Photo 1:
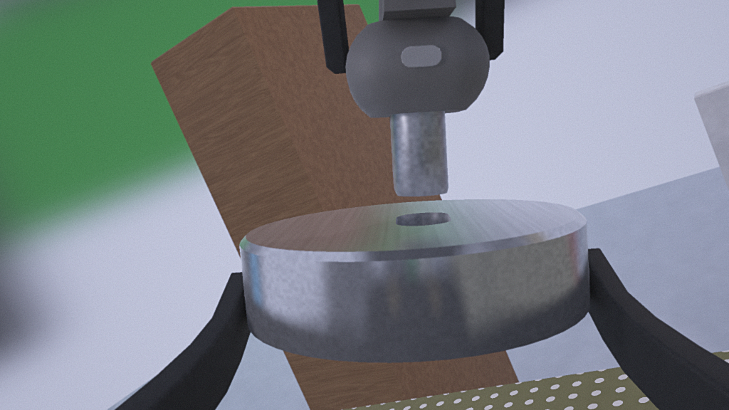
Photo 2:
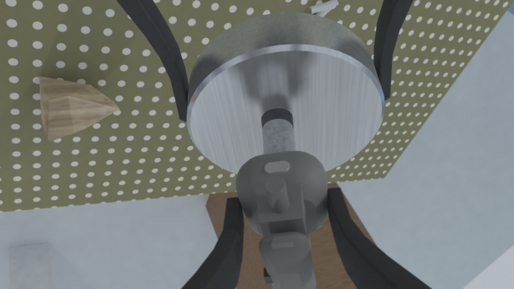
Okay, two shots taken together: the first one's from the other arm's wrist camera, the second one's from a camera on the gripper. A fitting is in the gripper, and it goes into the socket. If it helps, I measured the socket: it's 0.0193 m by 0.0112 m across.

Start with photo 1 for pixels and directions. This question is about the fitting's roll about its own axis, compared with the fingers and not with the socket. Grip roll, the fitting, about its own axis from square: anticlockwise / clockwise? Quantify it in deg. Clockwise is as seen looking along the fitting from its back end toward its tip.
anticlockwise, 4°
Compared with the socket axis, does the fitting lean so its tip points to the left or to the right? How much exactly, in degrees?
left, 1°
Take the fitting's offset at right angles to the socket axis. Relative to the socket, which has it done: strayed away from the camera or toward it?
toward
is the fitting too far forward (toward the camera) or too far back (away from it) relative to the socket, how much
too far forward, 1.9 mm
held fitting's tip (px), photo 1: (420, 191)
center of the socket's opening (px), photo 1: (422, 218)
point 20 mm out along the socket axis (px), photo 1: (415, 121)
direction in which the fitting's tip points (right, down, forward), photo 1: [0.06, 0.99, 0.11]
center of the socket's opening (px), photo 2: (277, 127)
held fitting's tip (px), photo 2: (279, 136)
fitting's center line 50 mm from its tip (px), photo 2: (290, 277)
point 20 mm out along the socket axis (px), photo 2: (282, 173)
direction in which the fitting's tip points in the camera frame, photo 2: [-0.03, -0.77, 0.63]
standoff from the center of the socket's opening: 5.8 mm
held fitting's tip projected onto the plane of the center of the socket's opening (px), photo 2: (277, 123)
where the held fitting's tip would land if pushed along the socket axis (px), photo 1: (422, 220)
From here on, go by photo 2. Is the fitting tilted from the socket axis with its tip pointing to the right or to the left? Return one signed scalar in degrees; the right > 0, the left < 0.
1
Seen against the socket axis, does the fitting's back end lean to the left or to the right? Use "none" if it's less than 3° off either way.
none
